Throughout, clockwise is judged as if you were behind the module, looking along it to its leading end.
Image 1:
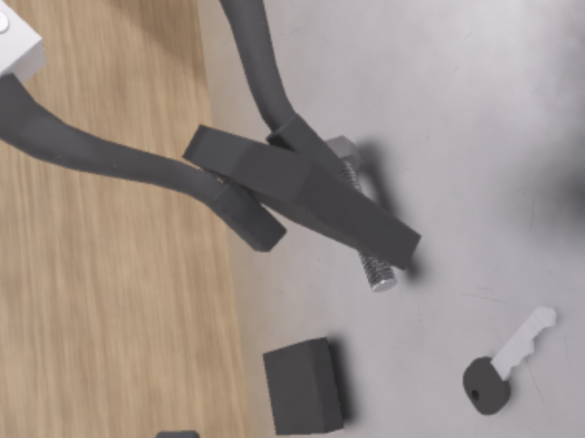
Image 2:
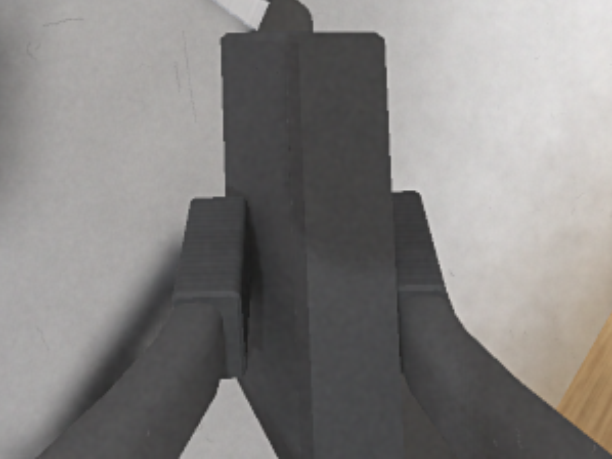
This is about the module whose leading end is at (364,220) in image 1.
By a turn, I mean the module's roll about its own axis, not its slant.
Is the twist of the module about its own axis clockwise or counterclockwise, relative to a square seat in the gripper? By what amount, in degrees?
clockwise, 17.2 deg
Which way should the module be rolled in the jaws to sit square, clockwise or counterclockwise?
counterclockwise
